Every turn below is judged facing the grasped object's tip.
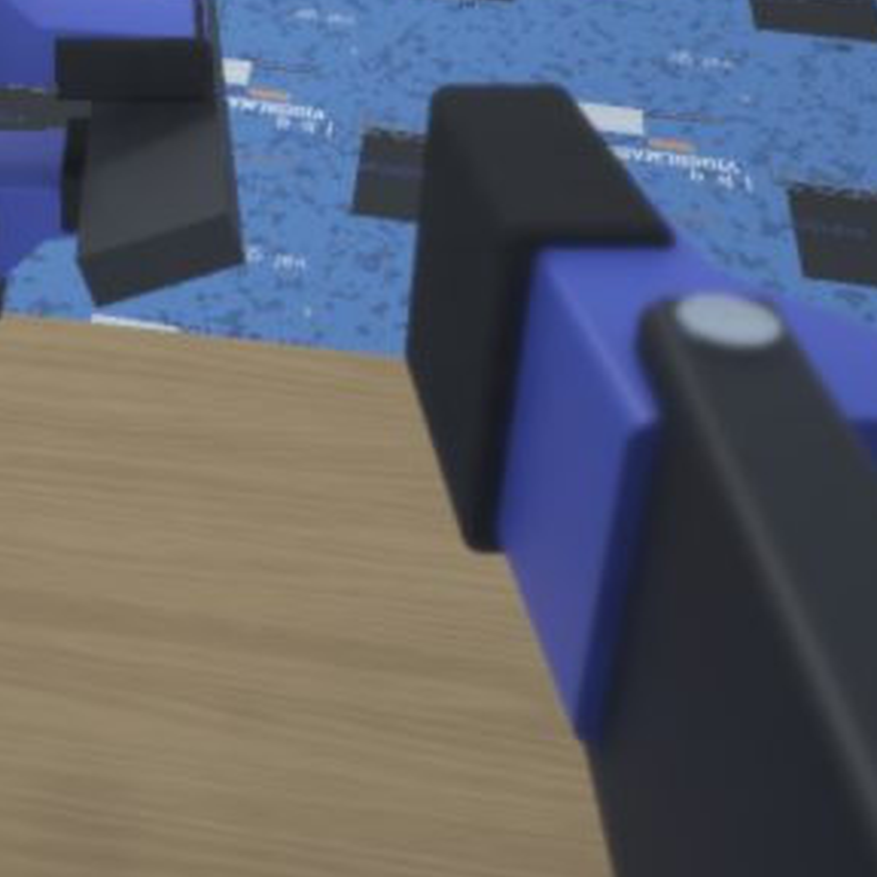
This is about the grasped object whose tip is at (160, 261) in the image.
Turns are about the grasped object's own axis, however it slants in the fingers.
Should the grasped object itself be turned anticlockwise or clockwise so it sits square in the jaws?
clockwise
